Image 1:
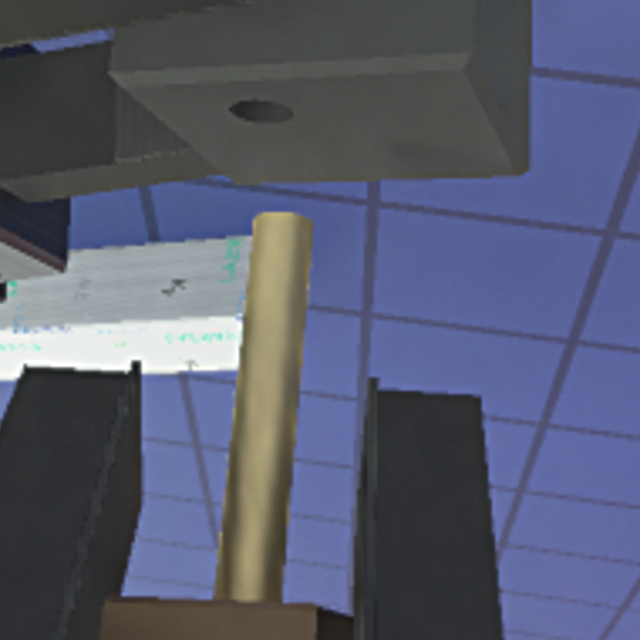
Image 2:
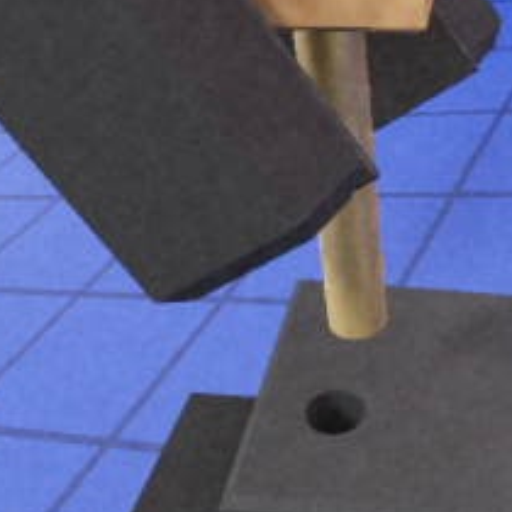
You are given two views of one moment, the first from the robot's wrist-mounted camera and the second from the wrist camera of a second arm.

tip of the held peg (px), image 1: x=284, y=222
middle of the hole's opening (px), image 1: x=261, y=112
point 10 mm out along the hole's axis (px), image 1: x=250, y=222
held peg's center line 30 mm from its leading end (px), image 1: x=247, y=599
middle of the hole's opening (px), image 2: x=335, y=411
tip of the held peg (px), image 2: x=358, y=320
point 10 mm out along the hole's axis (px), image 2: x=333, y=331
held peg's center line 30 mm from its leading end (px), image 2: x=326, y=1
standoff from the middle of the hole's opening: 0.95 cm
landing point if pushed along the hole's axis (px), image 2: x=358, y=395
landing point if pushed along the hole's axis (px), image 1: x=293, y=118
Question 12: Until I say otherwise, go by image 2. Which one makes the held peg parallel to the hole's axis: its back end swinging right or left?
right
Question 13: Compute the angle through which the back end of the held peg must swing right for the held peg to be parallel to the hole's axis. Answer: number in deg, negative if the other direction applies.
4
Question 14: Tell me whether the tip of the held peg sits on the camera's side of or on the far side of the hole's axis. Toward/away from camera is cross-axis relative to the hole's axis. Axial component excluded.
far side
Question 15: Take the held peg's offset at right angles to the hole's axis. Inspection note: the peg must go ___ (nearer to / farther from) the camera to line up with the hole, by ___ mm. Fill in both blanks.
Nearer to, 1.9 mm
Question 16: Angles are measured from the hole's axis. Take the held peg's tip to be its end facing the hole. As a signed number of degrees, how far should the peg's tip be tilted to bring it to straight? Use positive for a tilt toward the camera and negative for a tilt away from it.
-2°
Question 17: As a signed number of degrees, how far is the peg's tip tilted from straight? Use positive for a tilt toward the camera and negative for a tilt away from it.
+2°
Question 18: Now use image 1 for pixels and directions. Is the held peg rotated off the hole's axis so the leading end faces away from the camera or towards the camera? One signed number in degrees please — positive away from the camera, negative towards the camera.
5
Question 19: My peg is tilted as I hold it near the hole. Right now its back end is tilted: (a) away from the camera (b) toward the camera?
b
